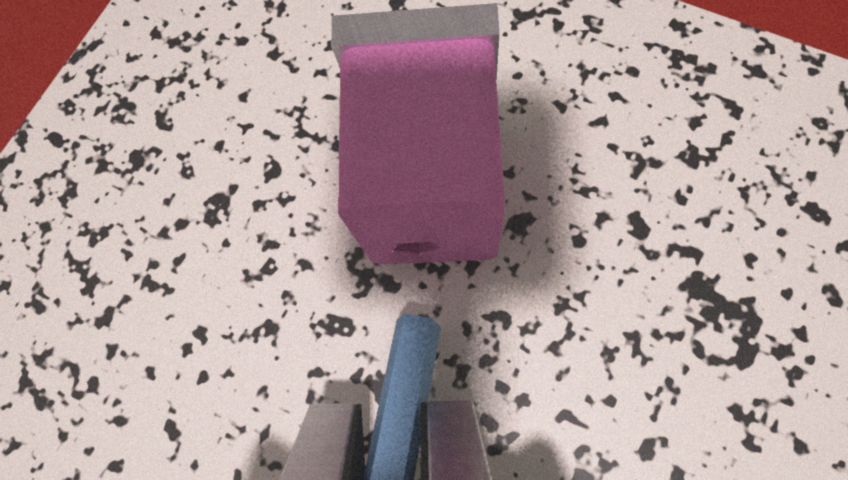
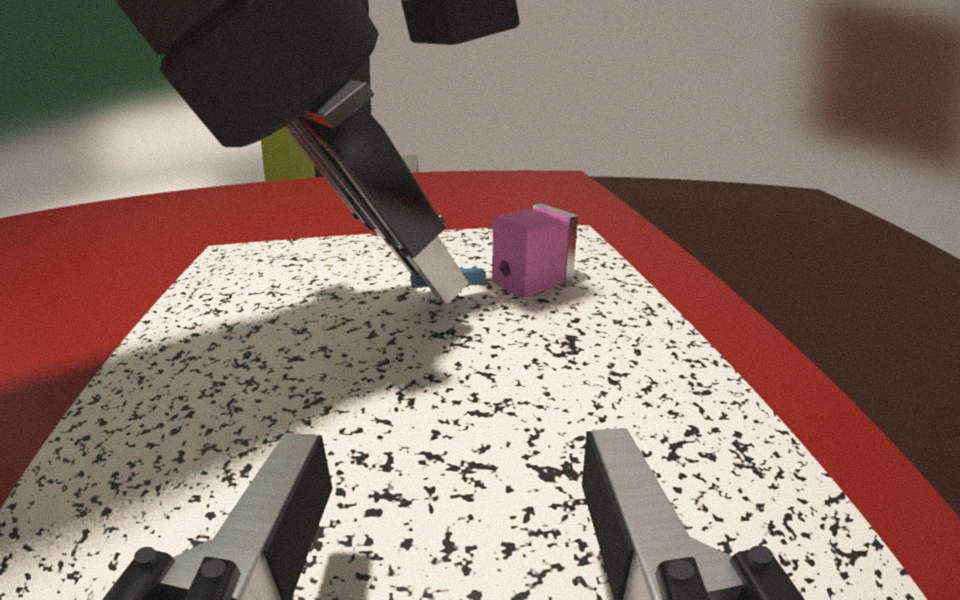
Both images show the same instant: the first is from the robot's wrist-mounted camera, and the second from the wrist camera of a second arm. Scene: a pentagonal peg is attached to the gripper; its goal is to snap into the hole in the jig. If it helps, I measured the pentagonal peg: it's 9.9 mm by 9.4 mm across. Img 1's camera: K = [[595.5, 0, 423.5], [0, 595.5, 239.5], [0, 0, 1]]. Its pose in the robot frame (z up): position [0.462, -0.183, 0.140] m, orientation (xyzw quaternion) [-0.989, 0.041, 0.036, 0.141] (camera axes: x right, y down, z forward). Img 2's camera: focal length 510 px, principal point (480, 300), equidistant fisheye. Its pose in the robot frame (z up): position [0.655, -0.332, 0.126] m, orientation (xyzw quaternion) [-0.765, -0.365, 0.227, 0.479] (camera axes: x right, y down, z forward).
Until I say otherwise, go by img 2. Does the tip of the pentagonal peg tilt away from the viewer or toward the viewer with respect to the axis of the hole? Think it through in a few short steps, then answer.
Tip at (482, 276)
30 mm back along its center line: (432, 278)
If it were straight, that would be at (437, 289)
The difference has a component of 2.8 px away from the viewer
At about 0.88 px/mm, that's 2.8 / 0.88 = 3.2 mm
Its rear end leans asin(3.2 / 30) = 6° that way, so its tip points toward the viewer
Final answer: Toward
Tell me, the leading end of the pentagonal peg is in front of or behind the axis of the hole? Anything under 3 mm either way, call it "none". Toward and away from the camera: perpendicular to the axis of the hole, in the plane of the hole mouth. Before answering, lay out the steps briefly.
Img 2: tip at (482, 276), hole at (504, 268)
Img 1: tip at (418, 321), hole at (416, 248)
Let g be the gap along the axis, d the offset away from img 2's camera, and s the offset downward in img 2
s ≈ 1.0 mm
In img 2 it looks 13.2 mm out along the axis: 0.81 g + 0.59 d = 13.2
In img 1 it looks 0.1 mm across the axis (right is positive): -0.84 d + 0.55 s = 0.1
Solving: g = 15.9 mm, d = 0.5 mm
Final answer: none
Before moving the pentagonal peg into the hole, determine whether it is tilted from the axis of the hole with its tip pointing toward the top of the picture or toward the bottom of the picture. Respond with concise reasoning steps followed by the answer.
Tip at (482, 276)
30 mm back along its center line: (432, 278)
If it were straight, that would be at (437, 289)
The difference has a component of 12.2 px toward the top of the picture
At about 1.86 px/mm, that's 12.2 / 1.86 = 6.6 mm
Its rear end leans asin(6.6 / 30) = 13° that way, so its tip points toward the bottom of the picture
Final answer: Down
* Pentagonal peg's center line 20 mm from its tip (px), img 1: (400, 415)
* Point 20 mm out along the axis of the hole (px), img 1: (418, 339)
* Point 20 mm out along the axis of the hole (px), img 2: (476, 276)
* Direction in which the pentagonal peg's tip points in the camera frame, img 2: [0.90, -0.05, 0.44]
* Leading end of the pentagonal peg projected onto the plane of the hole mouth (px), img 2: (504, 270)
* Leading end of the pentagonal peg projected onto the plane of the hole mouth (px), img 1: (417, 250)
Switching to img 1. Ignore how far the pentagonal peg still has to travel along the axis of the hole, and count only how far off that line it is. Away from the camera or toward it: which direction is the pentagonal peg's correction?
Toward the camera.
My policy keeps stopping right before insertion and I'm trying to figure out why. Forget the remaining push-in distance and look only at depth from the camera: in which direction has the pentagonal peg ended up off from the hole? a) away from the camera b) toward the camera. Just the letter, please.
a
